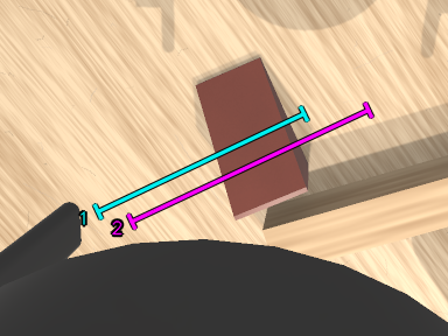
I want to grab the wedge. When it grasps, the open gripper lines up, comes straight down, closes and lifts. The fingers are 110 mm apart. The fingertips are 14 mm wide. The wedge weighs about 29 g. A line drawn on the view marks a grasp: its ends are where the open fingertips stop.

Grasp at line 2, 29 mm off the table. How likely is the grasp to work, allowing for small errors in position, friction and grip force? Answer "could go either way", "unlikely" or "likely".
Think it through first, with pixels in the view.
Open fingertips: (131, 221) and (368, 110)
Way in: clear.
Between the pads: nothing. They close 4 mm short of it.
Answer: unlikely
